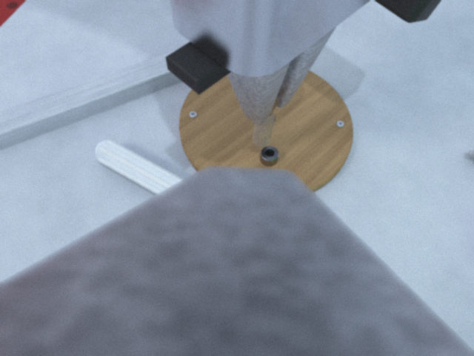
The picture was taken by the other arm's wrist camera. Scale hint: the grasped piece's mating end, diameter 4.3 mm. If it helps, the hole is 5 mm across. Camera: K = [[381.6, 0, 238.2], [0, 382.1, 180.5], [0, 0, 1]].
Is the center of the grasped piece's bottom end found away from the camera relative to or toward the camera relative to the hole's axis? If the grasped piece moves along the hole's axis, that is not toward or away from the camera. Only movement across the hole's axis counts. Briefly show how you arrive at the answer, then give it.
Tip at (259, 144), hole at (269, 152)
Gap along the axis ≈ 0.3 mm
Pushed straight in, it lands at (259, 144)
Its miss has a component of 6.6 px away from the camera
Scale that way ≈ 1.58 px/mm
Offset = 6.6 / 1.58 = 4.2 mm
=> Away

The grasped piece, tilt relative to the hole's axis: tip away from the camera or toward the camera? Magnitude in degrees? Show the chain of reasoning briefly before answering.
Tip at (259, 144)
10 mm back along its center line: (262, 133)
If it were straight, that would be at (261, 133)
The difference has a component of 0.6 px toward the camera
At about 1.61 px/mm, that's 0.6 / 1.61 = 0.4 mm
Its back end leans asin(0.4 / 10) = 2° that way, so its tip points away from the camera
=> Away, 2°

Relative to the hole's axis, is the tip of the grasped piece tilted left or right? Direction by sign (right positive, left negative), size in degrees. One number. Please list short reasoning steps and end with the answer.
Tip at (259, 144)
10 mm back along its center line: (262, 133)
If it were straight, that would be at (261, 133)
The difference has a component of 1.1 px right
At about 1.99 px/mm, that's 1.1 / 1.99 = 0.6 mm
Its back end leans asin(0.6 / 10) = 3° that way, so its tip points left
=> -3

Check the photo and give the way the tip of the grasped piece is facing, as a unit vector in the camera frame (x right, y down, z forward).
[-0.08, 0.45, 0.89]
